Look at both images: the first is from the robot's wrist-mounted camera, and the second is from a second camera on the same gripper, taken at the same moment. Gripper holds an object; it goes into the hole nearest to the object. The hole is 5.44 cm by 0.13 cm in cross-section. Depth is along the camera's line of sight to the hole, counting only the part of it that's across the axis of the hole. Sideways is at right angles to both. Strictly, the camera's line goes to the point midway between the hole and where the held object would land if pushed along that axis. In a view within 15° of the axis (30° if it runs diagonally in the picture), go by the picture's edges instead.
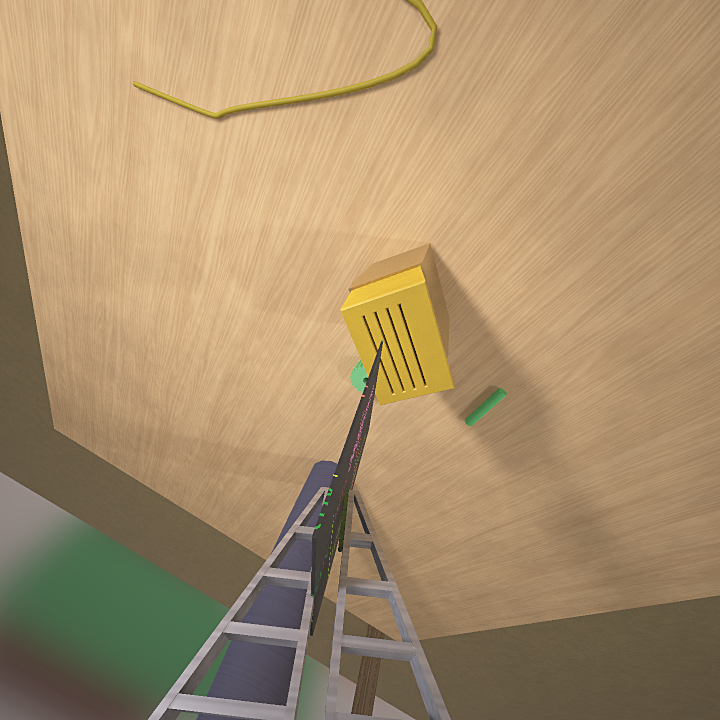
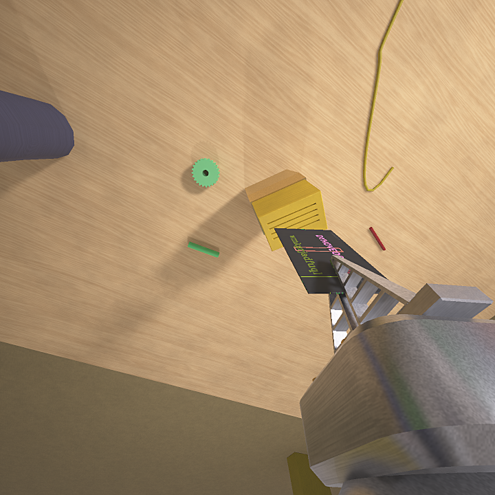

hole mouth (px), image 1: [379, 357]
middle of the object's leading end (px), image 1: [374, 388]
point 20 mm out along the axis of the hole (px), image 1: [376, 374]
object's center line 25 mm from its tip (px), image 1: [364, 423]
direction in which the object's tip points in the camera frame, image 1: [0.22, -0.49, 0.84]
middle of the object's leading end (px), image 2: [302, 229]
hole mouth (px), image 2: [291, 214]
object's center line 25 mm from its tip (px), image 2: [313, 241]
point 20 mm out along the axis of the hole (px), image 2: [297, 222]
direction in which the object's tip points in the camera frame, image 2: [-0.09, -0.48, 0.87]
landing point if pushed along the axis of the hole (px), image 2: [291, 214]
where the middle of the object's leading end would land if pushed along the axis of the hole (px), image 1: [379, 357]
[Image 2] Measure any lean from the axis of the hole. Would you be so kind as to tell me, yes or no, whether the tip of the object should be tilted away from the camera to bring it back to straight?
No
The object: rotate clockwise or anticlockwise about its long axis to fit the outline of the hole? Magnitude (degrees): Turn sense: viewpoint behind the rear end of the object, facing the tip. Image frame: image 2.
27.3° anticlockwise
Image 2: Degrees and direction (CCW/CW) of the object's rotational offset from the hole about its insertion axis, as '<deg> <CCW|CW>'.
27.3 CW
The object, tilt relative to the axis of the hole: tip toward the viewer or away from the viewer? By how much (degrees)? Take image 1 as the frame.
2.9° toward
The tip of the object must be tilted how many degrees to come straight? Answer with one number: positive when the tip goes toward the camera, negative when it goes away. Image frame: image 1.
-2.9°
